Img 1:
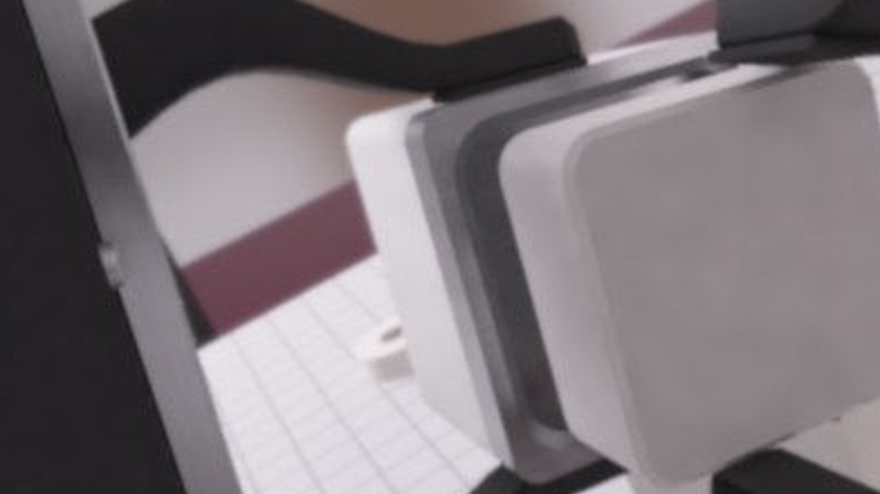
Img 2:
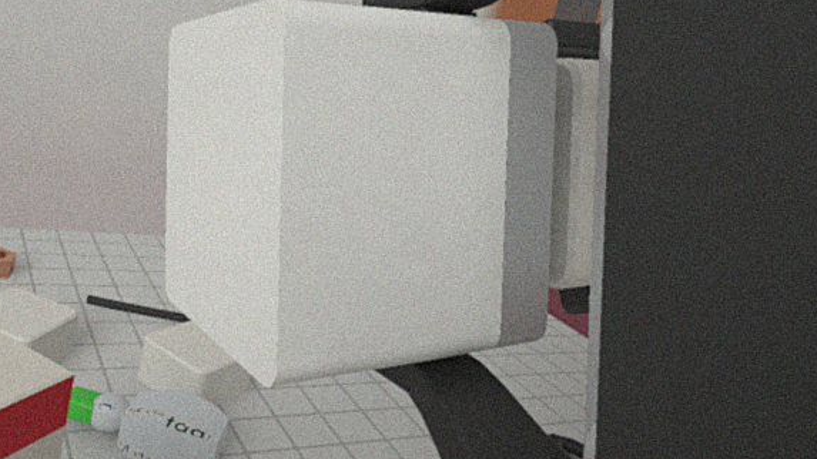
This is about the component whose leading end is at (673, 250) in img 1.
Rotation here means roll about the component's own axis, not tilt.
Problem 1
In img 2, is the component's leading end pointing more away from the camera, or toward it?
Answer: Toward

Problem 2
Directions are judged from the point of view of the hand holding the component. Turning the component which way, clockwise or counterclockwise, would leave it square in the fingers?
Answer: Clockwise

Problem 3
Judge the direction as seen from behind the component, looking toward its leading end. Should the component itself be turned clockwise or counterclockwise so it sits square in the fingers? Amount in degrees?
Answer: Clockwise, 16°

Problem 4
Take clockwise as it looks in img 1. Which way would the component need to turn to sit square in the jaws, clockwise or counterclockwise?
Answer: Clockwise
